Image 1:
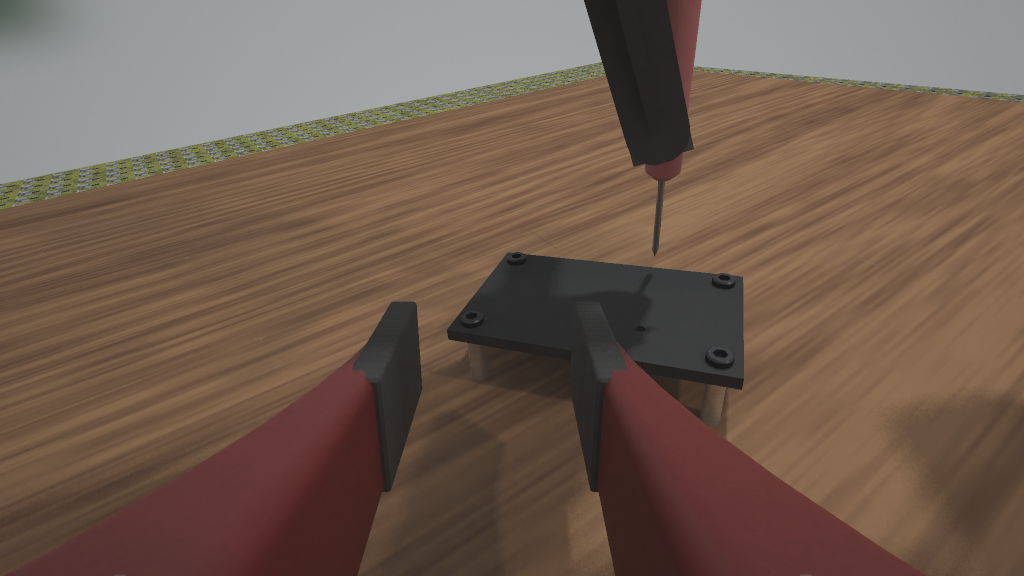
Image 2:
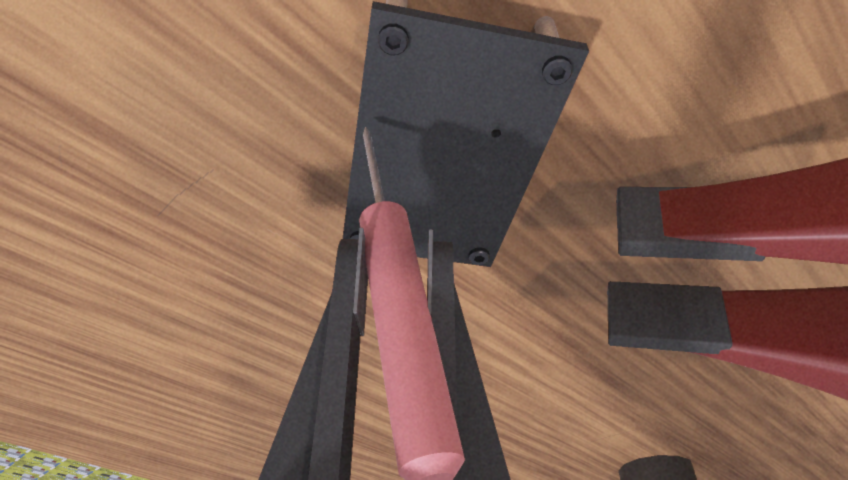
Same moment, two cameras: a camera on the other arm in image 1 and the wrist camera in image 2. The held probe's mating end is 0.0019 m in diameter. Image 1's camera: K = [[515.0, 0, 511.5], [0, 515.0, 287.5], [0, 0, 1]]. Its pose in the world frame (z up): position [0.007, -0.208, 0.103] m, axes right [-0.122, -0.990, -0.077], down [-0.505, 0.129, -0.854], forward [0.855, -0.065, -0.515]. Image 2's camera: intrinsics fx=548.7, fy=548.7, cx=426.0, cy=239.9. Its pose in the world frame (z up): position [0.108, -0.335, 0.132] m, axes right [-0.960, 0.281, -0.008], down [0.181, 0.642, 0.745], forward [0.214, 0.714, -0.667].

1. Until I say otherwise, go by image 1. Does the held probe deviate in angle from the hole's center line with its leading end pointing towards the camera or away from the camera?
Away

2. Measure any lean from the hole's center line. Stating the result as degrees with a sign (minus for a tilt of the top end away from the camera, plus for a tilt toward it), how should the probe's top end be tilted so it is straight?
-11°

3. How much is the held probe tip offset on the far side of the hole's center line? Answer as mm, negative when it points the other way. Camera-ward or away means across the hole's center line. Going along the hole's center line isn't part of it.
+32.2

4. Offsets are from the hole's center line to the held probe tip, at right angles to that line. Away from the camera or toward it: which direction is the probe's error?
Away from the camera.

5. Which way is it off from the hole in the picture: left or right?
Right
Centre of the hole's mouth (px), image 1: (640, 328)
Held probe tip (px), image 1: (654, 256)
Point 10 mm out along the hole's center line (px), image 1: (642, 297)
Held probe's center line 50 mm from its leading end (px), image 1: (669, 100)
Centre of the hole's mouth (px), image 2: (496, 133)
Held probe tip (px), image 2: (365, 127)
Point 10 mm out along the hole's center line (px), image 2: (499, 159)
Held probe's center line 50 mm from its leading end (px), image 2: (398, 296)
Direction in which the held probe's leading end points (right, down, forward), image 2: [-0.19, -0.74, 0.65]
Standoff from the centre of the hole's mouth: 5.2 mm
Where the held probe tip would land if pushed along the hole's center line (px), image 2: (367, 114)
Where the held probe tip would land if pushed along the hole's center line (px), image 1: (653, 270)

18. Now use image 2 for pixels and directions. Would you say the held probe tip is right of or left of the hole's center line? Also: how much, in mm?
Left, 31.8 mm

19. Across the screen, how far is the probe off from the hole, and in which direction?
31.8 mm to the left
